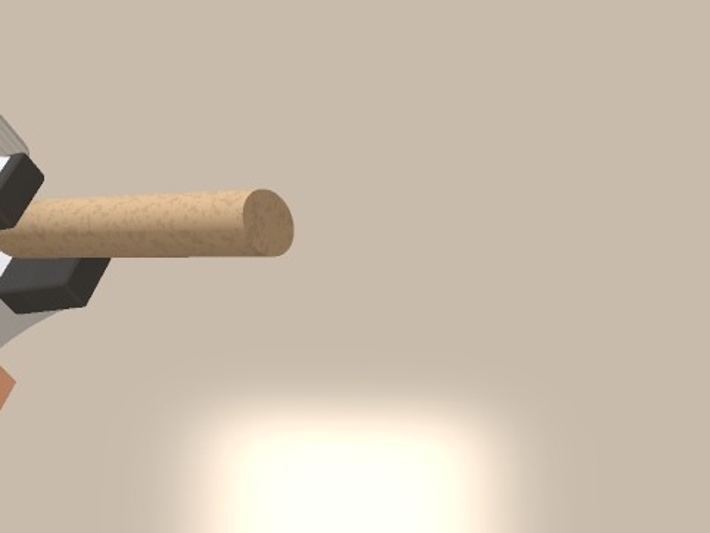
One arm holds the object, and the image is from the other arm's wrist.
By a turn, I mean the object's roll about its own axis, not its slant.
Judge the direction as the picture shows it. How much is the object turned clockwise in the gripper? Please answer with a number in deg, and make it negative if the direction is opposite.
-28
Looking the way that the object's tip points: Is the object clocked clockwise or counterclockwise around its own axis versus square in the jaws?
Clockwise
